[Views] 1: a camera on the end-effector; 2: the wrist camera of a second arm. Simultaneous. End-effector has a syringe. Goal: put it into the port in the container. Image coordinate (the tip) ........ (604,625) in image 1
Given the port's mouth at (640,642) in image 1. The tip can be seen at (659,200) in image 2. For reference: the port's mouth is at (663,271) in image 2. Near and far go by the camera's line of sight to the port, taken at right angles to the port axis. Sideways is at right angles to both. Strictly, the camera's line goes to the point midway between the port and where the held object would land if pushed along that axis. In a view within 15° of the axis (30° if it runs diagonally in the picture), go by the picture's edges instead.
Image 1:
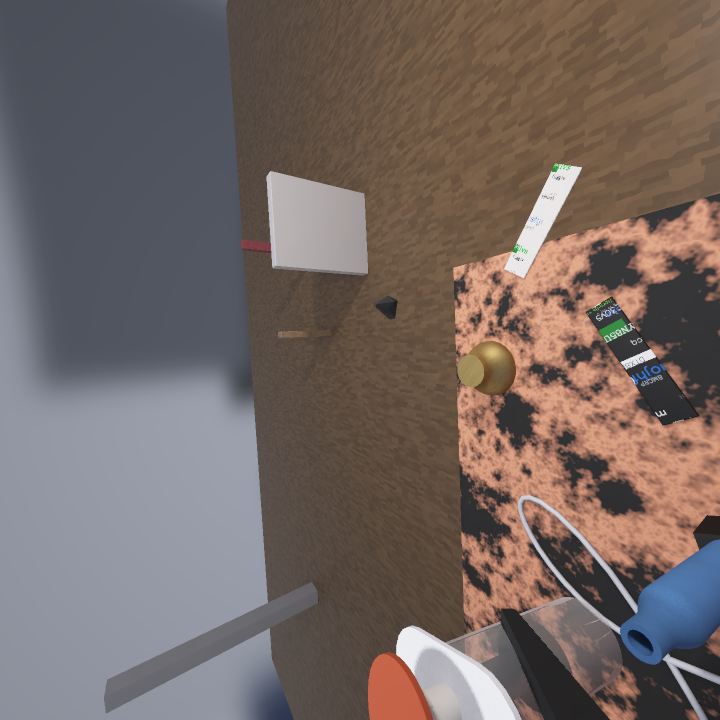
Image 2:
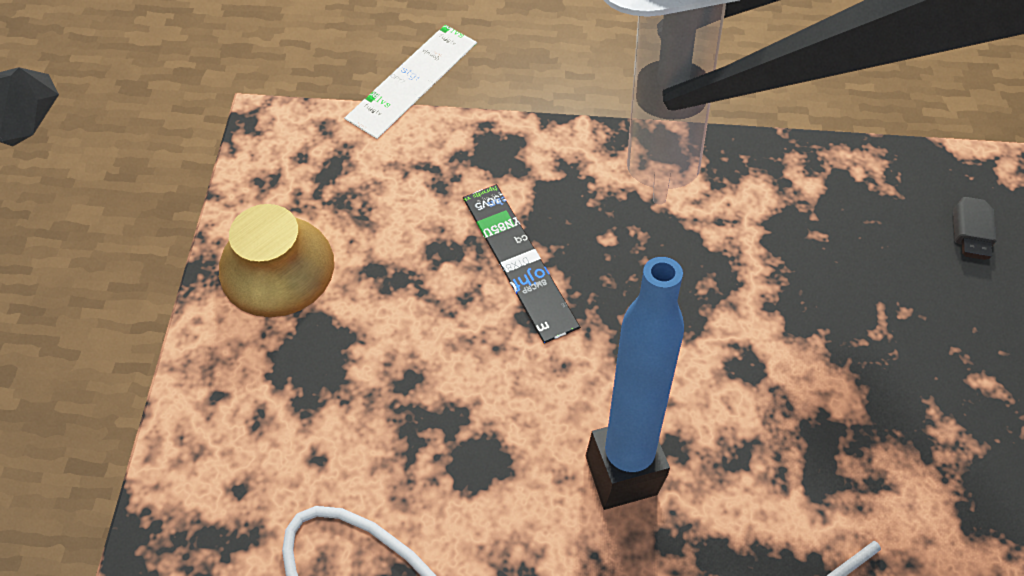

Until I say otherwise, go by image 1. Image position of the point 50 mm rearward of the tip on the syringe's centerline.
(513,672)

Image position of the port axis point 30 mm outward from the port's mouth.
(600,677)

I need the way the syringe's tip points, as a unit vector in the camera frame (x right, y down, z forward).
[0.87, 0.13, 0.47]

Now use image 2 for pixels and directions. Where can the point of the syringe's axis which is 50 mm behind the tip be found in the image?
(675,61)

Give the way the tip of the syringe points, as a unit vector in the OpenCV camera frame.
[0.04, 0.67, 0.74]

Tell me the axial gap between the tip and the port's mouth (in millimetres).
21 mm

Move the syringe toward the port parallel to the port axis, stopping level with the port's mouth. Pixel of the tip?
(652,244)

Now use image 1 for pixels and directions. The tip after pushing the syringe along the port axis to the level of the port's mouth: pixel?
(631,606)

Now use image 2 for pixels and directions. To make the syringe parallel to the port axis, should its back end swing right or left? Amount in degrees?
right, 2.0°

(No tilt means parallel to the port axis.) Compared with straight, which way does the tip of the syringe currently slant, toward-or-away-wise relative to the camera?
Toward the camera

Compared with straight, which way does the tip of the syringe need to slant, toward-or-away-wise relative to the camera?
Away from the camera

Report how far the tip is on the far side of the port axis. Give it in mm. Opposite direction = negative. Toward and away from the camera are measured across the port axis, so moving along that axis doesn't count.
11

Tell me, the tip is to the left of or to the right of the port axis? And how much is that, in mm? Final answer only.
left, 5 mm

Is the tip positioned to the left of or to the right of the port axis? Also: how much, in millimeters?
left, 5 mm

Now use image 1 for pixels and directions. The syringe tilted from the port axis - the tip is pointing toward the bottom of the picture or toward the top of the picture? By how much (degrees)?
down, 3.2°

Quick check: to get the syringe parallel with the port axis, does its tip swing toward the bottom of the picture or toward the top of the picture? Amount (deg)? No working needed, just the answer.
up, 3.2°
